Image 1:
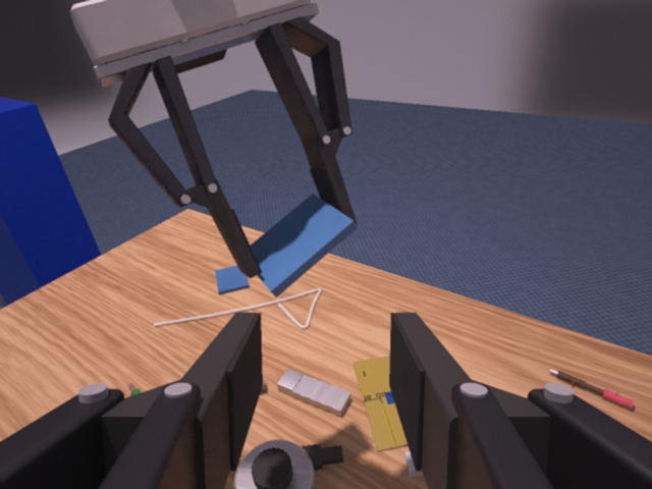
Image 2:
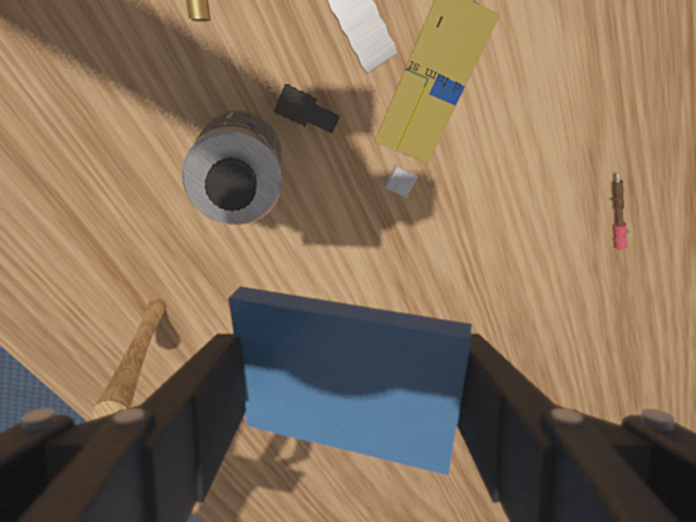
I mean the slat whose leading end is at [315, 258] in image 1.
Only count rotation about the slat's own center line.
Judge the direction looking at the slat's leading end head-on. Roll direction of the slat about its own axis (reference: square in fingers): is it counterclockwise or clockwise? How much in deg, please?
counterclockwise, 16.2°
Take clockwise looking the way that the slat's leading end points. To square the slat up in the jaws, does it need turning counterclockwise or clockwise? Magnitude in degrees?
counterclockwise, 16.2°
